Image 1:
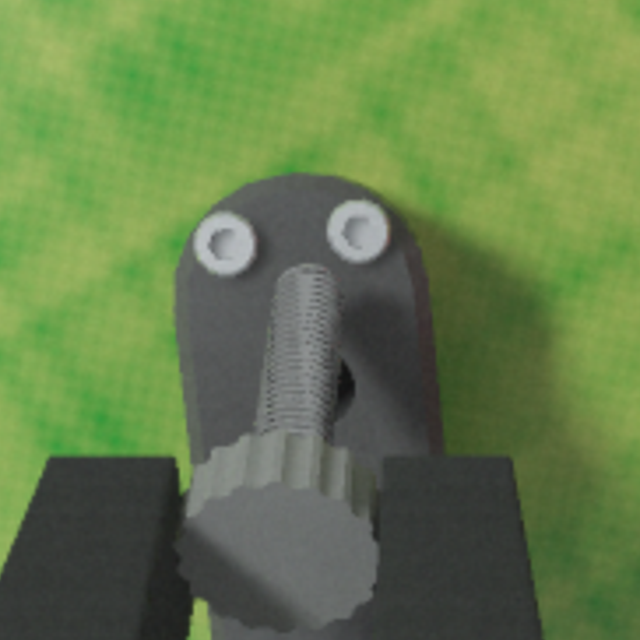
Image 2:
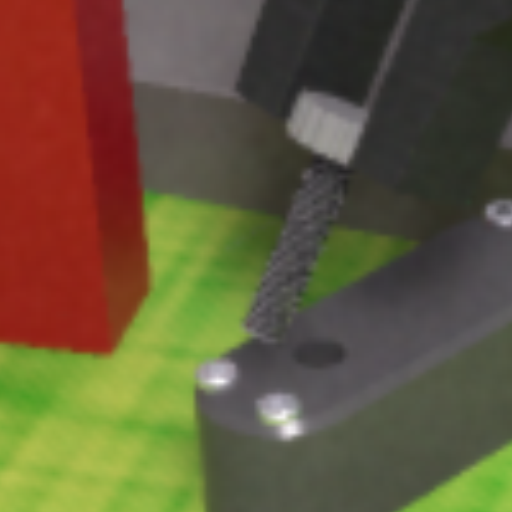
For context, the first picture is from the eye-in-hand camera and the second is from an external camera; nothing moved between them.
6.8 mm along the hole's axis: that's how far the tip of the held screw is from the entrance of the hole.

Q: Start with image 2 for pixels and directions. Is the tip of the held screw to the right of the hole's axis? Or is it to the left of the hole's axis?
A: Left
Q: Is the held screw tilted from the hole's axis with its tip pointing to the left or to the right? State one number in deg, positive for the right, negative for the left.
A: -26
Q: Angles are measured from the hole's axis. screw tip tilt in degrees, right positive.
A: -26
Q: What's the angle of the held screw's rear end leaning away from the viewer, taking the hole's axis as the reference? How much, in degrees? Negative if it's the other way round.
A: 19
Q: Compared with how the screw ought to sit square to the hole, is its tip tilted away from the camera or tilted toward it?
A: Toward it
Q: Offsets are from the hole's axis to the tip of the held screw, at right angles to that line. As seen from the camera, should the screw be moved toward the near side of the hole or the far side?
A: far
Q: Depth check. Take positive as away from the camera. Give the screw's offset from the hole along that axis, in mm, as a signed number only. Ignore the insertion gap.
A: -5.2
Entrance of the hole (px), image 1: [315, 388]
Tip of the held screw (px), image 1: [310, 291]
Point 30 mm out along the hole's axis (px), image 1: [290, 441]
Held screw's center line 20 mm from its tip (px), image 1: [292, 451]
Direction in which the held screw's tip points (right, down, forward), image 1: [0.00, -0.62, 0.78]
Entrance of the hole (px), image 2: [319, 353]
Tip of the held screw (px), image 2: [261, 335]
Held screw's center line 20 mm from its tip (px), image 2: [320, 195]
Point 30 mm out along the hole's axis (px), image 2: [305, 156]
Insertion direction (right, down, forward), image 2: [-0.06, 0.78, 0.62]
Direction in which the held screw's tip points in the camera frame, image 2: [-0.42, 0.88, 0.22]
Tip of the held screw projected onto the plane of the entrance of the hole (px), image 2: [265, 378]
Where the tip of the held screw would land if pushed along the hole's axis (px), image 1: [315, 286]
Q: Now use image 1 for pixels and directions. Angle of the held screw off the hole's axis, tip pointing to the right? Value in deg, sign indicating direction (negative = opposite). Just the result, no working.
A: 1
